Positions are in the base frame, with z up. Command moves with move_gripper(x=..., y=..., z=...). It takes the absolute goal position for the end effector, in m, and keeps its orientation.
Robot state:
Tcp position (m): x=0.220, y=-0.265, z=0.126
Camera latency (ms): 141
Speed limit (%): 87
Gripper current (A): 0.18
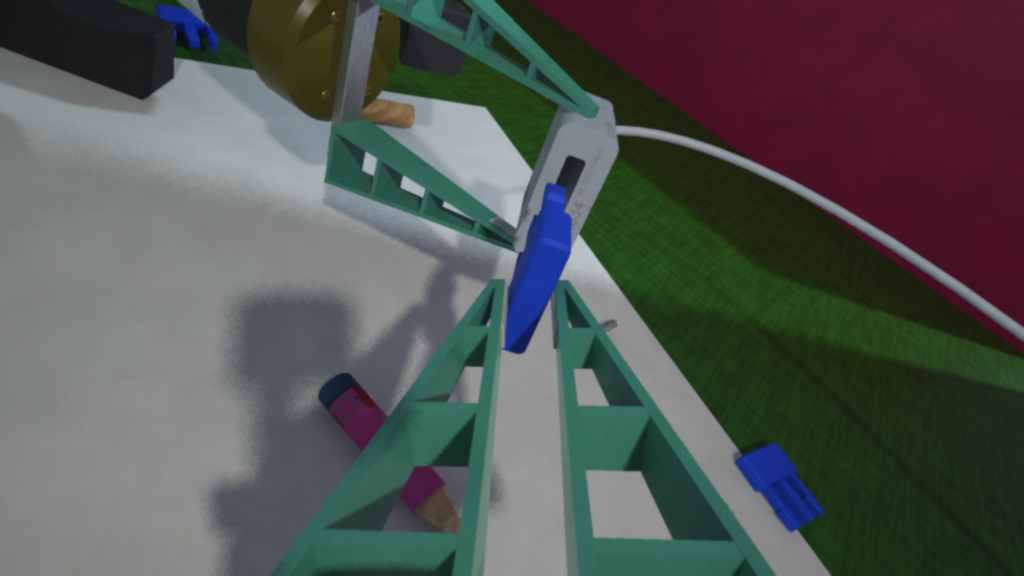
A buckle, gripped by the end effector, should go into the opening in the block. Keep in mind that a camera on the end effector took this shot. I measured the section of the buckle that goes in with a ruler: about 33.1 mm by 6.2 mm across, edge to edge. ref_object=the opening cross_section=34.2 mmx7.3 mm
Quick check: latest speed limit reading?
87%
